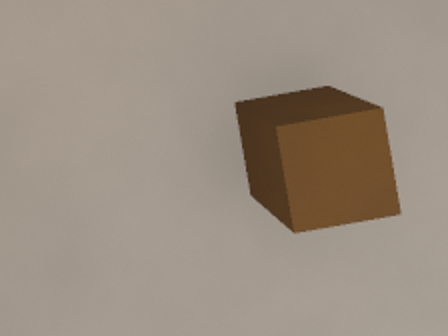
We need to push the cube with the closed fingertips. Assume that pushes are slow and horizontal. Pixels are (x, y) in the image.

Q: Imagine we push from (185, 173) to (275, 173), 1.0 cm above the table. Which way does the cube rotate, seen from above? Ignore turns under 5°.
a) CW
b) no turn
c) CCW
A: c
